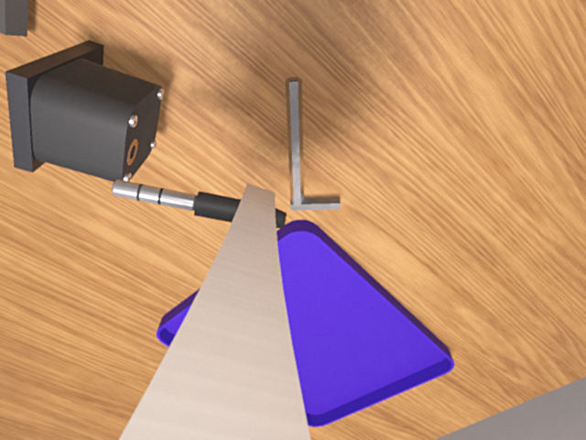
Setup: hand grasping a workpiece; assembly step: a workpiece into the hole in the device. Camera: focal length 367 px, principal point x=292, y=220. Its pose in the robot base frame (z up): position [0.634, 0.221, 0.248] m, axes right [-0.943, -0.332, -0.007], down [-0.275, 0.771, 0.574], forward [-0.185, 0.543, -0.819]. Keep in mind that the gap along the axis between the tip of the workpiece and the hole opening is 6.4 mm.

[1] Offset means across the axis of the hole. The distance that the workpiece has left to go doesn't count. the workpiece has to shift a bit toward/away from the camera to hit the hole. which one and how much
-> away, 35 mm

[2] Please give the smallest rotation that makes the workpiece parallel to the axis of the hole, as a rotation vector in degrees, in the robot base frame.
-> [0, 1, -5]

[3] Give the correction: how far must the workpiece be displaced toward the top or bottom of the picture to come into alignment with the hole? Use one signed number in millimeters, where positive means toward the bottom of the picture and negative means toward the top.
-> -16 mm

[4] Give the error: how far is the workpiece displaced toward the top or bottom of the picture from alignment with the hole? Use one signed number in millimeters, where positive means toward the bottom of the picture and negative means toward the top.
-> +16 mm

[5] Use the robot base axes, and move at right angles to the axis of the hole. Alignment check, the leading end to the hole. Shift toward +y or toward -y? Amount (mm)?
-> 6 mm +y

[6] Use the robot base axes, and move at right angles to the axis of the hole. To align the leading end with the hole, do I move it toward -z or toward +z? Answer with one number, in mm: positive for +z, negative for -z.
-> -38

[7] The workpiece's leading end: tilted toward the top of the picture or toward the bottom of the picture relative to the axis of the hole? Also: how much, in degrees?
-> 5 deg down

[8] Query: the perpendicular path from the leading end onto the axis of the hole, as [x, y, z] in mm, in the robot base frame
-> [0.0, 6.1, -38.2]

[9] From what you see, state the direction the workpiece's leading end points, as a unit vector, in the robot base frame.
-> [1.00, 0.09, 0.02]

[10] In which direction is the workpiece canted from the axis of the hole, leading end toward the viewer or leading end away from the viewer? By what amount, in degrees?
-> 2 deg away

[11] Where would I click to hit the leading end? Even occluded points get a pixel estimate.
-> x=113, y=187

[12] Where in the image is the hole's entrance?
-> x=132, y=152

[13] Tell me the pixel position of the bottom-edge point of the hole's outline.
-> x=130, y=159

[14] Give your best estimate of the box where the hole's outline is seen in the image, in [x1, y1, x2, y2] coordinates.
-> [129, 145, 135, 159]

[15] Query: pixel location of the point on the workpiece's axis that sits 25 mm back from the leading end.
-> x=183, y=200

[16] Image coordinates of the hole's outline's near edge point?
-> x=130, y=151

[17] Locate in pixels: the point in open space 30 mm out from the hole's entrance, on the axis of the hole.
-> x=197, y=171

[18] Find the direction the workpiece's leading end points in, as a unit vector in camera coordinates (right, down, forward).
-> [-0.97, -0.19, -0.15]

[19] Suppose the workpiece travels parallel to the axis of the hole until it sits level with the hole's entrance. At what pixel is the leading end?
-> x=95, y=182

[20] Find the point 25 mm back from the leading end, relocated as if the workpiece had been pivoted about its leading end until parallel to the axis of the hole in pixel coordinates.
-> x=182, y=206
